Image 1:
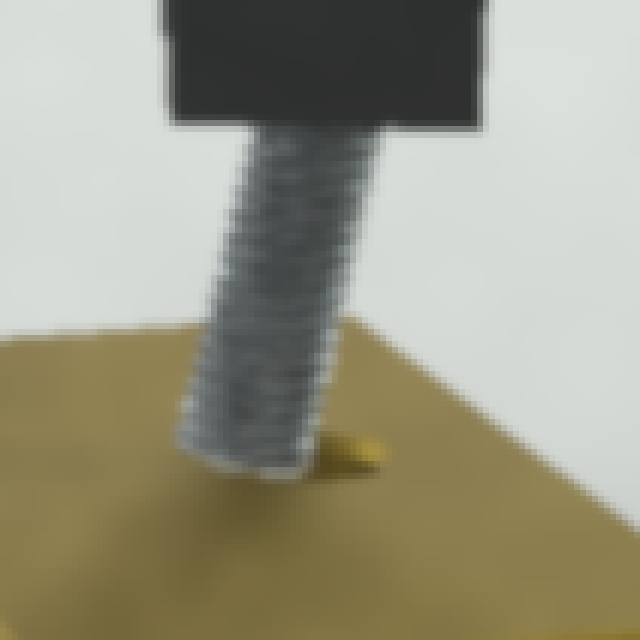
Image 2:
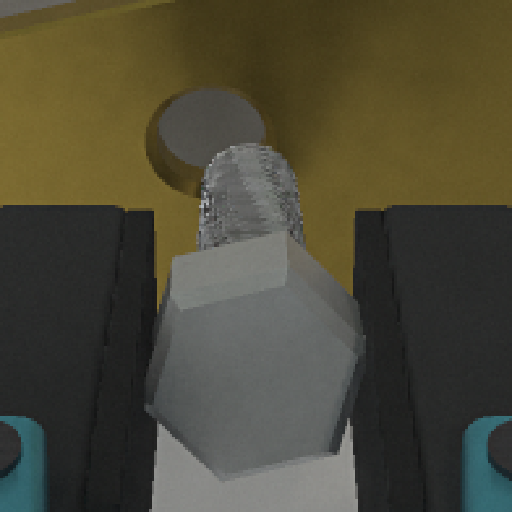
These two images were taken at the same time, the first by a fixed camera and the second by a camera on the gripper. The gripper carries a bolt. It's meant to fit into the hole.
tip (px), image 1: (241, 456)
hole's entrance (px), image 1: (303, 457)
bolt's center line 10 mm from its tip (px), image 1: (280, 290)
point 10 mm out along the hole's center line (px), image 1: (302, 288)
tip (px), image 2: (249, 187)
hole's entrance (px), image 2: (210, 143)
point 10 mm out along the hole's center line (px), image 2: (207, 208)
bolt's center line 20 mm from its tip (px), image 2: (252, 279)
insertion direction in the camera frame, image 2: [0.00, -0.41, 0.91]
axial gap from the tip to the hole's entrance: 1.0 mm
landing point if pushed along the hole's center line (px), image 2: (249, 181)
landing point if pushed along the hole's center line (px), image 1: (241, 472)

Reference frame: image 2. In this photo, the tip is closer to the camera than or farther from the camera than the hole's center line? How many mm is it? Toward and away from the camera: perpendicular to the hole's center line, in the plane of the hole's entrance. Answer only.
3.5 mm farther

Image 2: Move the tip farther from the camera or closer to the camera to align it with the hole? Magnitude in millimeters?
3.5 mm closer

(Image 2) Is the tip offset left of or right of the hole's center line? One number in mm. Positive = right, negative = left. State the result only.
3.2

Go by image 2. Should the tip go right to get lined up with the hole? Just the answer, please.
no

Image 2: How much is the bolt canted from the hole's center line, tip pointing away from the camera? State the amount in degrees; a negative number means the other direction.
12.8

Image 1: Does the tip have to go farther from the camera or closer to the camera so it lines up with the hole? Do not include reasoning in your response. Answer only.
farther

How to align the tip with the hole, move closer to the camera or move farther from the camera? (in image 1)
farther

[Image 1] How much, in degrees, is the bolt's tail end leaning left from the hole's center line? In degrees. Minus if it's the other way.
-12.8

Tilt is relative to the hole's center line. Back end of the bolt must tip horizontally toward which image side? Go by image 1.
Left
